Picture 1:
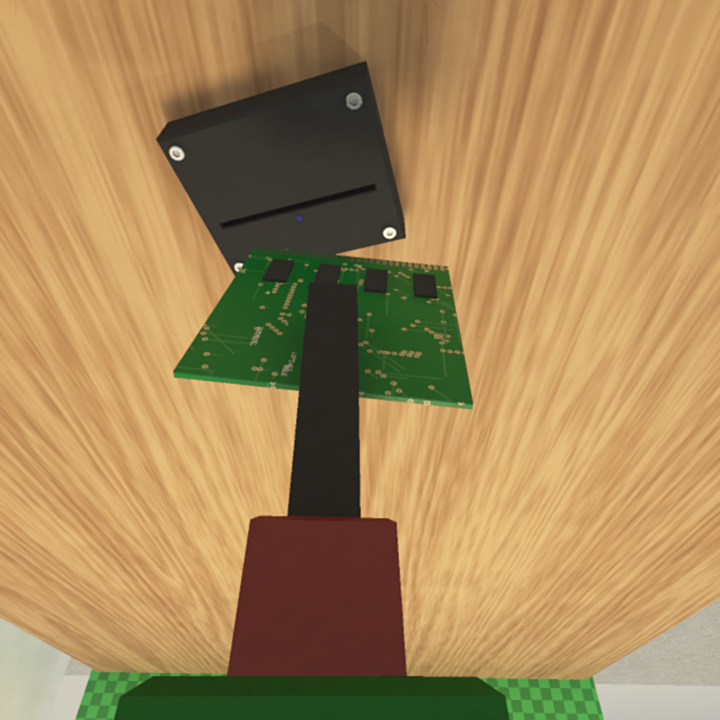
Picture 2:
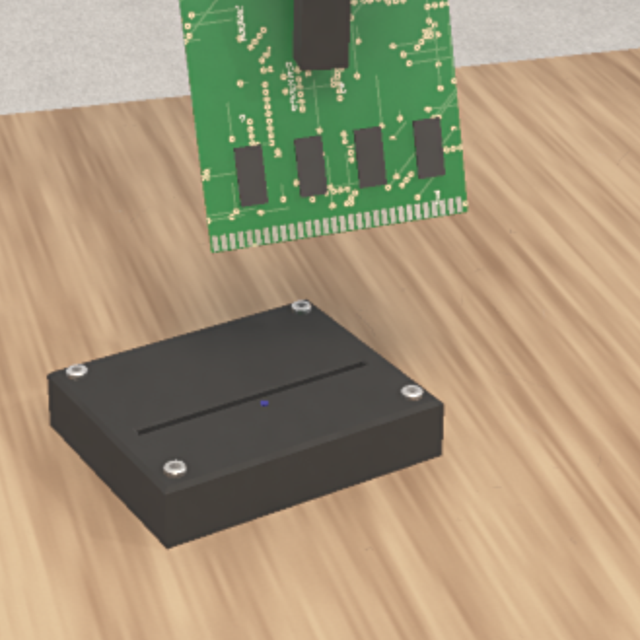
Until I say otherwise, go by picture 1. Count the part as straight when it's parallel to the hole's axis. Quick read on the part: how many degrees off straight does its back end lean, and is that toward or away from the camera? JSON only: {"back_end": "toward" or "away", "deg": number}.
{"back_end": "toward", "deg": 12}
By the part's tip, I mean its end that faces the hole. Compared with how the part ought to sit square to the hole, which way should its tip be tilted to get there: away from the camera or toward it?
Toward it
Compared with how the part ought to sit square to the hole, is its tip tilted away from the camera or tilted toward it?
Away from the camera
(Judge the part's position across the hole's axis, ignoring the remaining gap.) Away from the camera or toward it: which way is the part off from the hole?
toward
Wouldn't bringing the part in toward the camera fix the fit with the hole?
No
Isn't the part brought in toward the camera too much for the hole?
Yes
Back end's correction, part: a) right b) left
a
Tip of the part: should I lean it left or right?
Left.
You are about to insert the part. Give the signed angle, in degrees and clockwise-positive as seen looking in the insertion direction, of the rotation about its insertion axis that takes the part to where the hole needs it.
-20°
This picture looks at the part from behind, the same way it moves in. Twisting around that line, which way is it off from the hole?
Clockwise.
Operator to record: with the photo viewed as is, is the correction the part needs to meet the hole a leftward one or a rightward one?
Leftward
